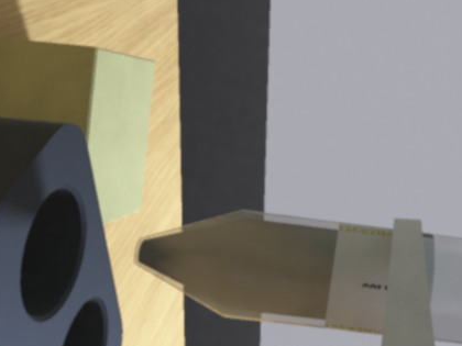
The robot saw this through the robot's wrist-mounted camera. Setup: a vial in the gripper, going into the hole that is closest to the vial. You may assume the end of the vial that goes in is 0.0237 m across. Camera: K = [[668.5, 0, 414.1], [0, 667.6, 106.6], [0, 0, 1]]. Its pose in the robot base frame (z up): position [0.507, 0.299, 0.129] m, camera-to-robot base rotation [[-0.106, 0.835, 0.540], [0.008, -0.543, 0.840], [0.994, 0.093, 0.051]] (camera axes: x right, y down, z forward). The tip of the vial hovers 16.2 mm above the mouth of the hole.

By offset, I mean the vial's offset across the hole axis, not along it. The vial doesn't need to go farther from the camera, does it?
No, it doesn't.
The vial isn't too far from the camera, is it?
Yes, it is.
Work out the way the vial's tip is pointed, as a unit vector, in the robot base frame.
[-0.06, 0.00, -1.00]
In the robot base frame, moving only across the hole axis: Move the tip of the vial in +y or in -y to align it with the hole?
-y
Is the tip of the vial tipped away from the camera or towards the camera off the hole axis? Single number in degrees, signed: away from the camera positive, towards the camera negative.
-3
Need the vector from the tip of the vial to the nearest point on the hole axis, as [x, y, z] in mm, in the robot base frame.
[-1.0, -3.2, 0.0]
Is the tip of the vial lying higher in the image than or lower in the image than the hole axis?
Higher
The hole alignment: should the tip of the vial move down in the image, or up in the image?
Down
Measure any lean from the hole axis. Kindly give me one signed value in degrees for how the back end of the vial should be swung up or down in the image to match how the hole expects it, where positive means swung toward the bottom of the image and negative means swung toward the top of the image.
-2°
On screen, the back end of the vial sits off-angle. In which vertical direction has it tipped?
Down
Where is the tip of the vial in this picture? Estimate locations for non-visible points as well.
(138, 250)
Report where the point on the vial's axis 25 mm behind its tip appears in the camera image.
(251, 264)
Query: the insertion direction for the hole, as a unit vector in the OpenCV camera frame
[-0.99, -0.09, -0.05]
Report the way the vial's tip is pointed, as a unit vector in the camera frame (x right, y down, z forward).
[-0.99, -0.14, -0.09]
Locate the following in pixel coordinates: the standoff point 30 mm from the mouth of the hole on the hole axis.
(196, 263)
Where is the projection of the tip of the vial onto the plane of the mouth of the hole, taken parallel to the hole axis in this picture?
(64, 244)
